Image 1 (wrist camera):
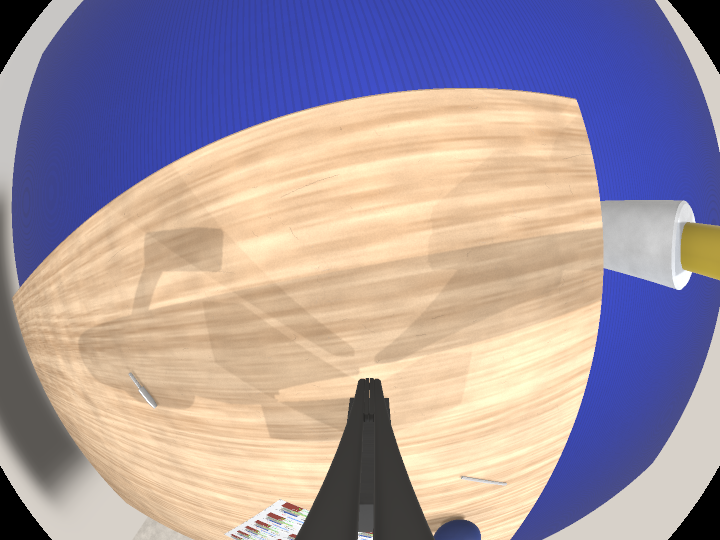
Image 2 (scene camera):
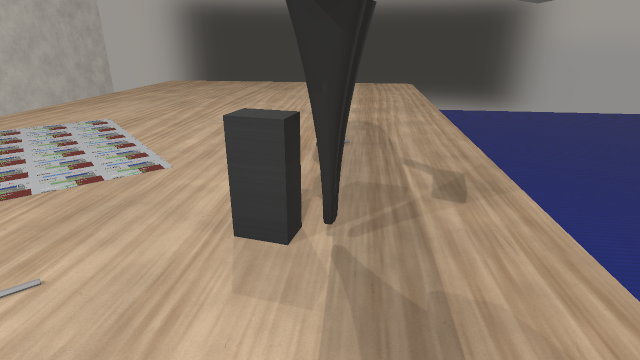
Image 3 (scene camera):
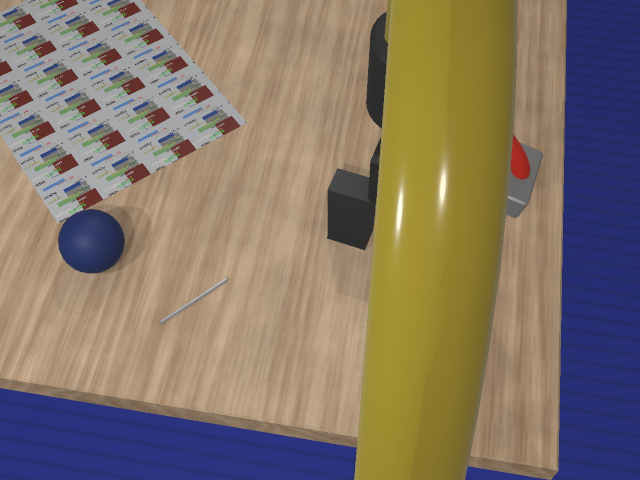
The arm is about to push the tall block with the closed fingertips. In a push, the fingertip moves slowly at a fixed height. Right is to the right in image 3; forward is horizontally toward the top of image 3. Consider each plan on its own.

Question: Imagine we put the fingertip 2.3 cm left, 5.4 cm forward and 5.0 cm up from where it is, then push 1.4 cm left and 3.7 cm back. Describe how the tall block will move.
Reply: It starts to tip over.

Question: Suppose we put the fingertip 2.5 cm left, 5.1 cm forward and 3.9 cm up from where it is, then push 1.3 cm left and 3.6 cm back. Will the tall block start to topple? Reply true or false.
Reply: true
